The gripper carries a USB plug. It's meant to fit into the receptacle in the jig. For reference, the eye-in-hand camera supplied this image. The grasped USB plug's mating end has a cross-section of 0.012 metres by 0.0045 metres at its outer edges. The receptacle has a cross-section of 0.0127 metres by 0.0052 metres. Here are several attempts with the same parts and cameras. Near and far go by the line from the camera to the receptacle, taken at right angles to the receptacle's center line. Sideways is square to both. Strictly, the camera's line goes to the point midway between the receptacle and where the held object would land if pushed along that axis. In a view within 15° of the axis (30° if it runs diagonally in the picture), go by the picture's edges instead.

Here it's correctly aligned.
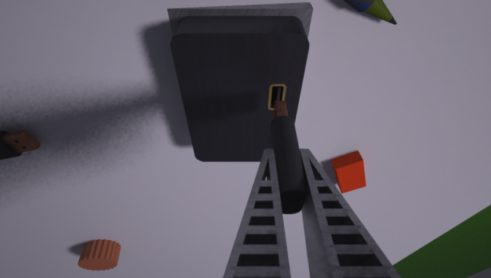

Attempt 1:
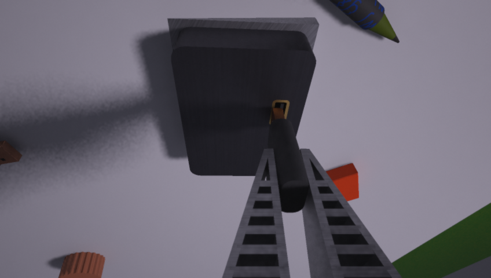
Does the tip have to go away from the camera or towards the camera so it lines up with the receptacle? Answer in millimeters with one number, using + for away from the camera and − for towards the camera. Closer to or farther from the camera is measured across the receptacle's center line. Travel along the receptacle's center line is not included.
-2

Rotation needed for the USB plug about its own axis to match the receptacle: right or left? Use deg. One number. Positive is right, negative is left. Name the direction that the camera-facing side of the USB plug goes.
1

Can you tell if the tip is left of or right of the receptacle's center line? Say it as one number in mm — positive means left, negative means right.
2

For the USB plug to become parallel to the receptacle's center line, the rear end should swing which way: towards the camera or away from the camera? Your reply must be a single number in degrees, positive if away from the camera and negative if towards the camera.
9

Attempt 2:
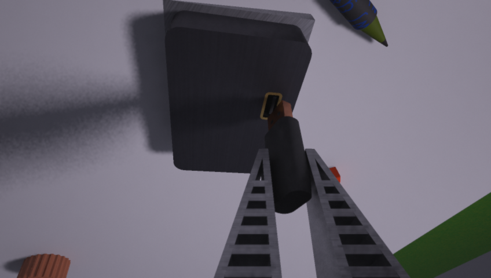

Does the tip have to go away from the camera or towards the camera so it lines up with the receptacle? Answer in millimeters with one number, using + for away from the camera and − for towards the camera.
-1

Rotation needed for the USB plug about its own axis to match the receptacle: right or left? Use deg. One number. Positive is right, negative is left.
-20

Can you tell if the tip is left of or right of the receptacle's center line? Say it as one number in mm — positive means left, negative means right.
-3

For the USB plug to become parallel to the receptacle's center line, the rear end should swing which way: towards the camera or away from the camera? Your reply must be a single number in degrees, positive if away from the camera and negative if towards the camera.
-2

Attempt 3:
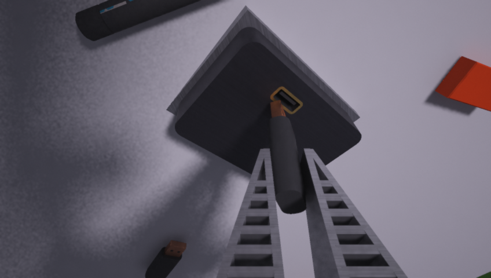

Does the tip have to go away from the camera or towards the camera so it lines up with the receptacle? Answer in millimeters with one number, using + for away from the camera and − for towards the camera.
-3

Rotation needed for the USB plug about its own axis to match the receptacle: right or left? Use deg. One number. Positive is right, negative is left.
-27

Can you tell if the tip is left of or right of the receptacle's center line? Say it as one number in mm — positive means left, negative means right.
5

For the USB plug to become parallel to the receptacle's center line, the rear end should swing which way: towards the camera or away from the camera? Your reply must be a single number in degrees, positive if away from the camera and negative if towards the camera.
-4

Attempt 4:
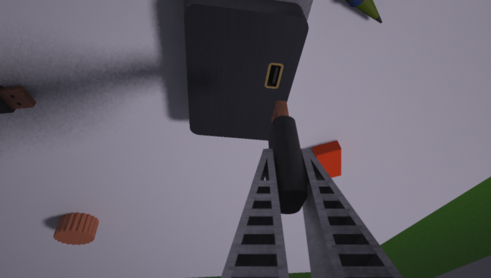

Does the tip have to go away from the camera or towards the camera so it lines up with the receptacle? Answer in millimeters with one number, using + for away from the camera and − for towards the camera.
0

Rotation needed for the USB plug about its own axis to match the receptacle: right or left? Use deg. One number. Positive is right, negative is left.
0

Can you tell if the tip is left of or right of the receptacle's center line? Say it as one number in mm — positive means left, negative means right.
0

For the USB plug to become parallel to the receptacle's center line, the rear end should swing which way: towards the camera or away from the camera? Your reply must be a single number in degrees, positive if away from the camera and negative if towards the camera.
0

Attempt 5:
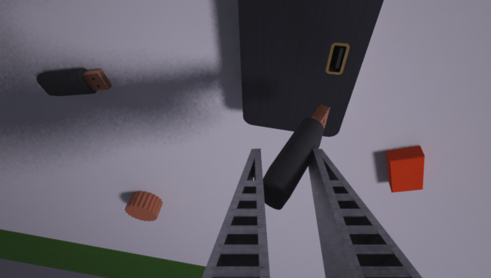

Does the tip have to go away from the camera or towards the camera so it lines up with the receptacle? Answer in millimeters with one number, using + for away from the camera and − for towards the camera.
-14

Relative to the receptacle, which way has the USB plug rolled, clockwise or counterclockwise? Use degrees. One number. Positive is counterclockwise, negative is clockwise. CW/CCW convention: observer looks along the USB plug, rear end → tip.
0

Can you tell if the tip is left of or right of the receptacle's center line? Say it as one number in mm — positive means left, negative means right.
5

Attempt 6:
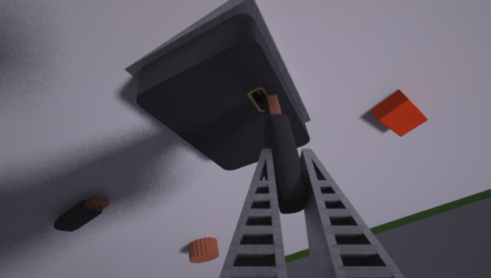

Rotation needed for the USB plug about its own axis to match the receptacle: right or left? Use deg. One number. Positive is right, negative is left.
-27

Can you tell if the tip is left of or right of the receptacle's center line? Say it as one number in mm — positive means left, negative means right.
-3

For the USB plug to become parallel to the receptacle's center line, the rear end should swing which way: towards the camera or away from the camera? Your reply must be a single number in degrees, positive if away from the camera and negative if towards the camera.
0

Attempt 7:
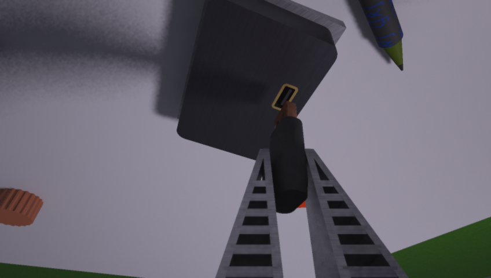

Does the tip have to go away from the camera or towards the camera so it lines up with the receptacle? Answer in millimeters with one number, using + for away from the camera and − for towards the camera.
0

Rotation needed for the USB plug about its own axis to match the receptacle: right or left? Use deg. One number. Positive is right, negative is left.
0

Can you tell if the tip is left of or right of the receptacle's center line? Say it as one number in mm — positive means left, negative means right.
0

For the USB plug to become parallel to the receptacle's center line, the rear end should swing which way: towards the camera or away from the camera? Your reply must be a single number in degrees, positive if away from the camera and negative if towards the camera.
0
